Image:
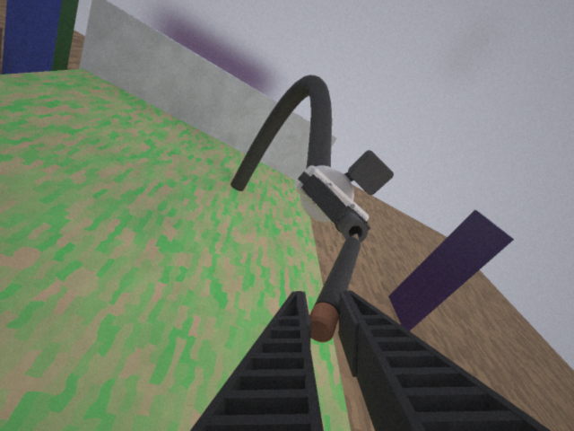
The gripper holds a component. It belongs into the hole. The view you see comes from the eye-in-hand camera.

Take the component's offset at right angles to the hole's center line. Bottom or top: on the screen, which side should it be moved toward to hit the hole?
bottom
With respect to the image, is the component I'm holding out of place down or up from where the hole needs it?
up
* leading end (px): (356, 233)
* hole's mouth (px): (355, 232)
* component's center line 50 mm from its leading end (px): (344, 265)
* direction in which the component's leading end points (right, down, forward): [0.34, -0.24, 0.91]
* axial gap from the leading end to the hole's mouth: 26.6 mm
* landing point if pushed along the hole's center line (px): (347, 222)
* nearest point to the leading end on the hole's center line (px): (366, 245)
